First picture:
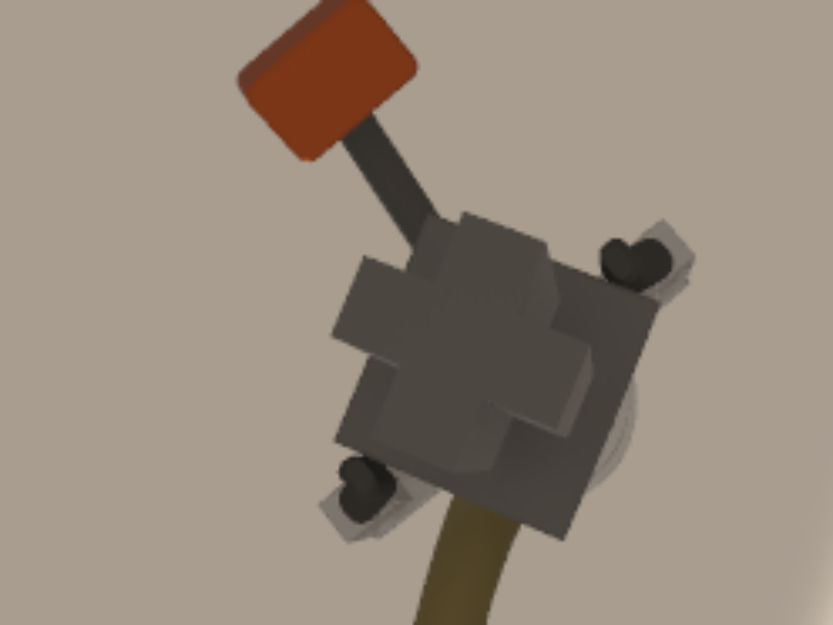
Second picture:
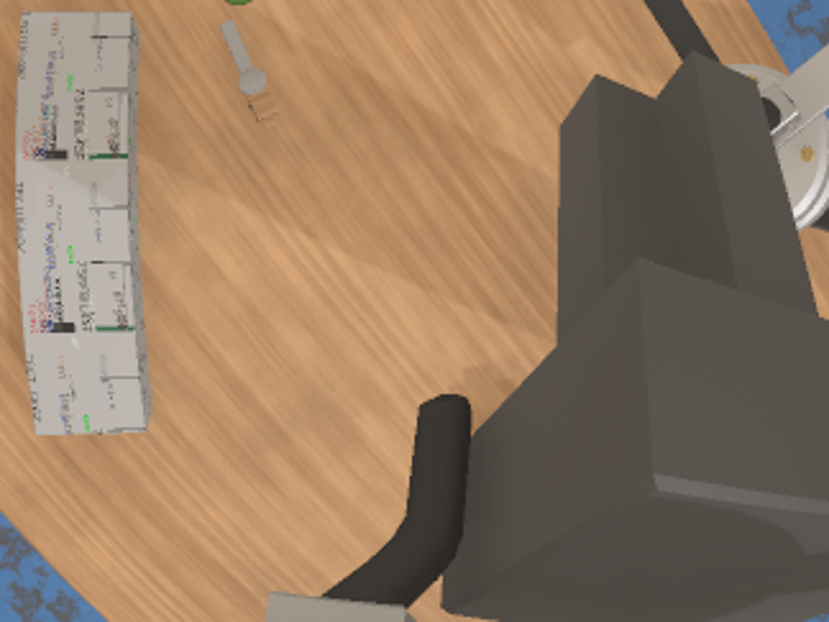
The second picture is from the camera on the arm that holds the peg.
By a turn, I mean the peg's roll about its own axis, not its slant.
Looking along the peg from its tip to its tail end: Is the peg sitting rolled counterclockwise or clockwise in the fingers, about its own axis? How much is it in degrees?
Counterclockwise, 28°
